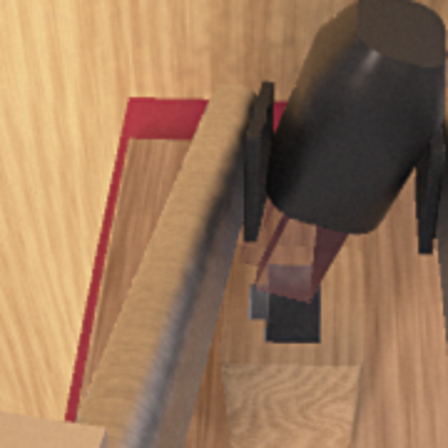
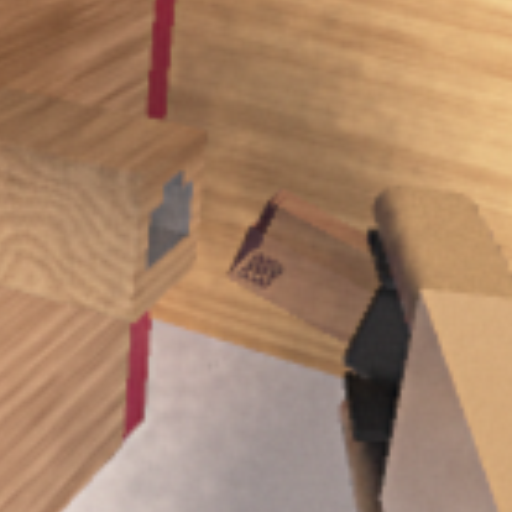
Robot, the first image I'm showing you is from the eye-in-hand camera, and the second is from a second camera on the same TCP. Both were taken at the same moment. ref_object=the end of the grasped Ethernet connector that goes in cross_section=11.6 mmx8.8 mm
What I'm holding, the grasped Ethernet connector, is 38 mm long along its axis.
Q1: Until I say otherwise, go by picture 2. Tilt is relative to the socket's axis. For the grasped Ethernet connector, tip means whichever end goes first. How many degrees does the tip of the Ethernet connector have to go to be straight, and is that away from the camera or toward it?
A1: 7°, away from the camera
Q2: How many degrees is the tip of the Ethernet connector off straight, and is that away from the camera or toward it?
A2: 7°, toward the camera
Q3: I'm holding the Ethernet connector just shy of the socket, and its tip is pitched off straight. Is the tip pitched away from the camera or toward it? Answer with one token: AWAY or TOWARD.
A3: TOWARD
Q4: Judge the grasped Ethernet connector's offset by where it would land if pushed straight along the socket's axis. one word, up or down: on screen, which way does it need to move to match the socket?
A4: down
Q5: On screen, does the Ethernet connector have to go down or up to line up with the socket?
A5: Down
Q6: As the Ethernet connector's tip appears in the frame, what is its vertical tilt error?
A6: Tip tilted up
